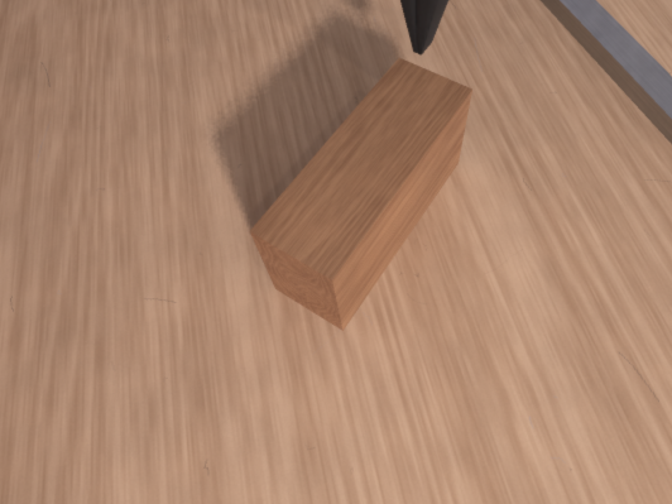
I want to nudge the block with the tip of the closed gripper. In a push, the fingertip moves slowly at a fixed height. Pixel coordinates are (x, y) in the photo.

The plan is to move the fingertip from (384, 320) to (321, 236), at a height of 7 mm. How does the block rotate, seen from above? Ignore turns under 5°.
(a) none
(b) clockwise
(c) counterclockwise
b
